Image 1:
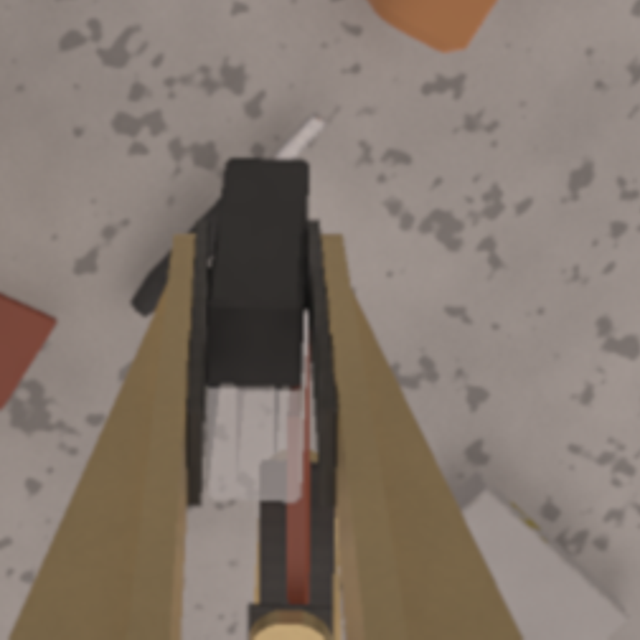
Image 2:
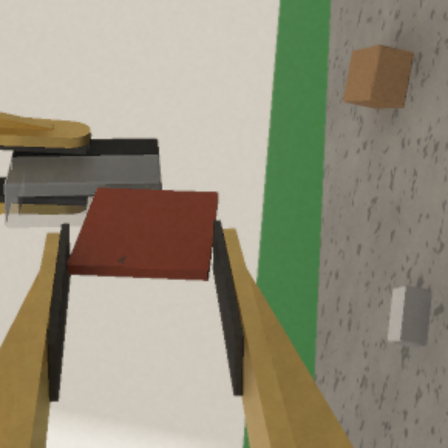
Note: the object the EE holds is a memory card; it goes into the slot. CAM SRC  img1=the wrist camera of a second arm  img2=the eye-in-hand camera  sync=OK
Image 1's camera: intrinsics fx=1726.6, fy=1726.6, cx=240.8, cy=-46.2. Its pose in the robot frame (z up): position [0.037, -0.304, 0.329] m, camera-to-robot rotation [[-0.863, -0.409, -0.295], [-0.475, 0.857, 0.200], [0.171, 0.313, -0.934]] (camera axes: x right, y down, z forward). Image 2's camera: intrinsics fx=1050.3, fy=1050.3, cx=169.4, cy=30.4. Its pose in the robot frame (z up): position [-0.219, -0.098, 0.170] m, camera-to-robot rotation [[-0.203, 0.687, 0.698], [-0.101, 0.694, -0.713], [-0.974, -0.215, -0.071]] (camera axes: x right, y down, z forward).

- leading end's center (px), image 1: (299, 368)
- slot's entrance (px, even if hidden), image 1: (260, 411)
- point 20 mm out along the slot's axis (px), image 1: (260, 556)
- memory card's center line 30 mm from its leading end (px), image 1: (299, 590)
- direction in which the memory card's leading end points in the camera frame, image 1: [-0.01, -0.98, -0.21]
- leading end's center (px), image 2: (157, 194)
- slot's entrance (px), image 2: (83, 205)
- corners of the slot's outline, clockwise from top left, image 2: (18, 197), (147, 194), (147, 212), (19, 215)
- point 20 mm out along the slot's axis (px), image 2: (79, 252)
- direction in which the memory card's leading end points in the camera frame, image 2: [0.10, -0.26, 0.96]
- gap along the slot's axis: 4.1 mm
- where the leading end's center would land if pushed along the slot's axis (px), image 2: (157, 185)
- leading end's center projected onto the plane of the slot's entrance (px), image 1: (299, 338)

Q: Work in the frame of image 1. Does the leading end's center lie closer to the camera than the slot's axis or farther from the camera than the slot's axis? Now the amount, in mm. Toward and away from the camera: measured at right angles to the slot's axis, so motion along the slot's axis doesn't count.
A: farther, 14.7 mm

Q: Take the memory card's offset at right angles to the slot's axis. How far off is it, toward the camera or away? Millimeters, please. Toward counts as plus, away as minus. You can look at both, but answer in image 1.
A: -14.7 mm

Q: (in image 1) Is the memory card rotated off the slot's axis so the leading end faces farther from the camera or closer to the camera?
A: farther

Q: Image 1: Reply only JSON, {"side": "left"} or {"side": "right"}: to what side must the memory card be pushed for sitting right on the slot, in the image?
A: {"side": "left"}

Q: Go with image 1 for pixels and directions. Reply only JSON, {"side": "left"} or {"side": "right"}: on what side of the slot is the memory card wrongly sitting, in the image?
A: {"side": "right"}
